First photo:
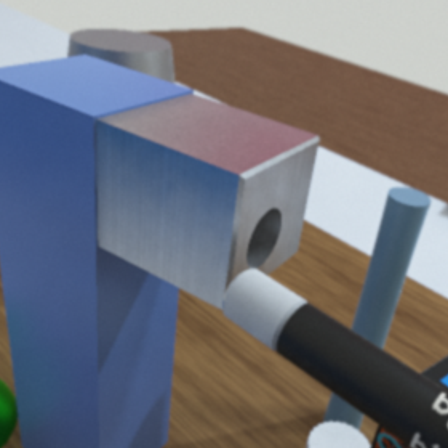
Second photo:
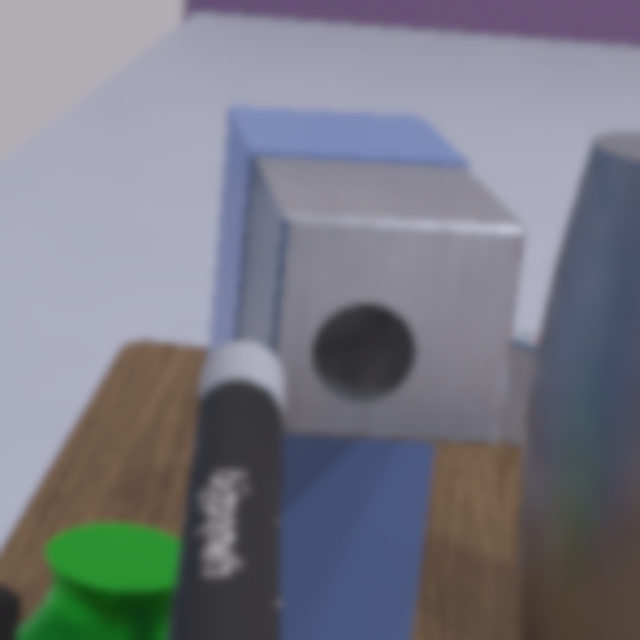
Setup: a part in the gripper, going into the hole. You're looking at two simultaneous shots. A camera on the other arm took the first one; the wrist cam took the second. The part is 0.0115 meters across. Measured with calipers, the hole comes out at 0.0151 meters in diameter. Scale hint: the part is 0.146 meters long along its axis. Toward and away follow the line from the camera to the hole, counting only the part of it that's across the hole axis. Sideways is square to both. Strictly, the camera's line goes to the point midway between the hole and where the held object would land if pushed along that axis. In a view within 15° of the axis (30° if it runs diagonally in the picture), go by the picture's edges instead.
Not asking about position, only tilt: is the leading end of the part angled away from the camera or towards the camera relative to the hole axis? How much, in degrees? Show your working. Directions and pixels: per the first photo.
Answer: Leading end at (238, 290)
30 mm back along its center line: (361, 373)
If it were straight, that would be at (372, 357)
The difference has a component of 1.7 px towards the camera
At about 0.95 px/mm, that's 1.7 / 0.95 = 1.8 mm
Its rear end leans asin(1.8 / 30) = 3° that way, so its leading end points away from the camera
Answer: away, 3 degrees

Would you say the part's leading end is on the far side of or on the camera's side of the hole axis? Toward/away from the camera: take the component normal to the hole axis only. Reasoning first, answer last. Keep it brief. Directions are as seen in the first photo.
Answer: The first photo: leading end at (238, 290), hole at (264, 238)
The second photo: leading end at (242, 376), hole at (363, 352)
Let g be the gap along the axis, d the offset away from the first photo's camera, and s the offset downward in the first photo
s ≈ 12.7 mm
In the first photo it looks -0.7 mm out along the axis: 0.92 g + 0.4 d - 0.02 s = -0.7
In the second photo it looks -4.5 mm out along the axis: 0.36 g + 0.86 d + 0.36 s = -4.5
Solving: g = 5.0 mm, d = -12.6 mm
Answer: camera's side

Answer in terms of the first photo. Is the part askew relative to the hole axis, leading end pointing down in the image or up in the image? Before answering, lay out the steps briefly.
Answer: Leading end at (238, 290)
30 mm back along its center line: (361, 373)
If it were straight, that would be at (372, 357)
The difference has a component of 19.1 px down in the image
At about 5.52 px/mm, that's 19.1 / 5.52 = 3.5 mm
Its rear end leans asin(3.5 / 30) = 7° that way, so its leading end points up in the image
Answer: up

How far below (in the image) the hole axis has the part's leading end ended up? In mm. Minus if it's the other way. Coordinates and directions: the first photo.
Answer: +12.7
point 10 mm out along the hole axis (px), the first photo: (302, 255)
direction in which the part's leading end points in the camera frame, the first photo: [-0.76, -0.46, 0.46]
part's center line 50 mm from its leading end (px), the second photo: (230, 544)
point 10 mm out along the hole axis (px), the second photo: (375, 376)
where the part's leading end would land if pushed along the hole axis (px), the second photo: (239, 364)
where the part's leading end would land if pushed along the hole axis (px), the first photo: (218, 281)

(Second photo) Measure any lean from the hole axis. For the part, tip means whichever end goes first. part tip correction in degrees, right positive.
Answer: -7

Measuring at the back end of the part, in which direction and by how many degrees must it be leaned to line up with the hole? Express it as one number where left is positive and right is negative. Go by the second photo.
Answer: -7°
